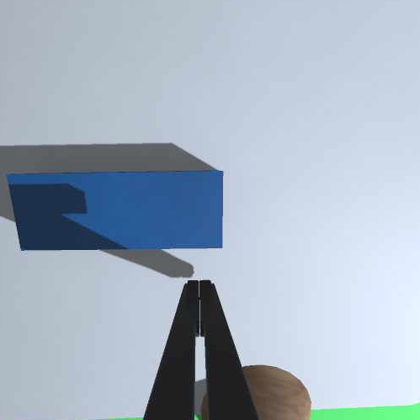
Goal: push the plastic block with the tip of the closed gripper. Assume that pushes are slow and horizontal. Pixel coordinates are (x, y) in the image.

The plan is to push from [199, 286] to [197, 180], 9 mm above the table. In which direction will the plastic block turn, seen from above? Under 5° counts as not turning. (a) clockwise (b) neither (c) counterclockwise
c

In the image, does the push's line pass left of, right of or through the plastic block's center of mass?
Right of it

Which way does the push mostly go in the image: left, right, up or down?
up
